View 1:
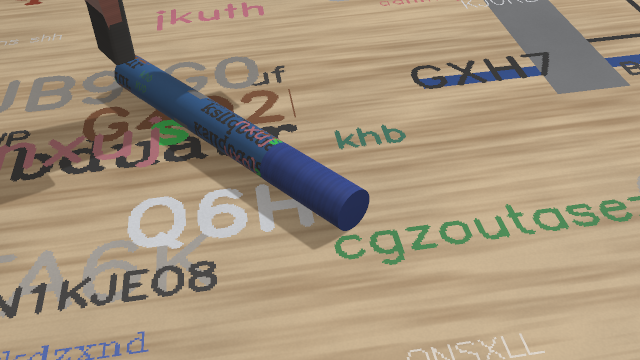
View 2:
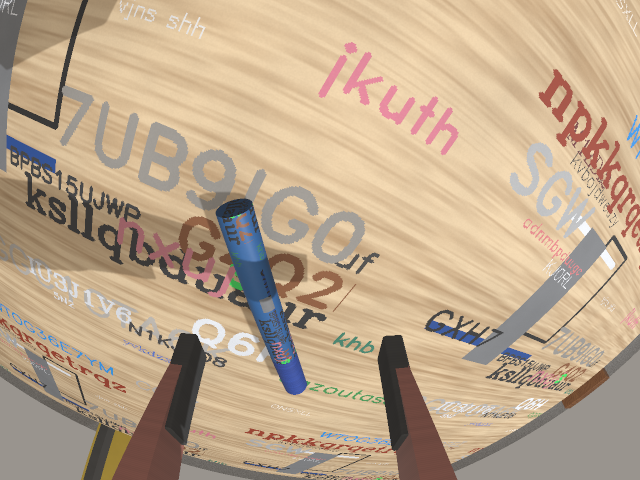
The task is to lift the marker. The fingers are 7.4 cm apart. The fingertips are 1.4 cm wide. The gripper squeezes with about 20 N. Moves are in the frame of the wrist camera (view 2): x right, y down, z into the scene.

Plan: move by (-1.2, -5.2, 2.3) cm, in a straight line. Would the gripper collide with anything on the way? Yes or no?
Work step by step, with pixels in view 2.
Path of the gripper's tip: (289, 350) to (267, 224)
Height above the table: 4.3 cm to -0.5 cm
After 5.2 cm, a finger hits the table at (353, 220).
Answer: Yes

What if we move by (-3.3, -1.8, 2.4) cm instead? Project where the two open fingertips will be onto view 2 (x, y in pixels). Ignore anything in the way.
(160, 292) and (303, 296)
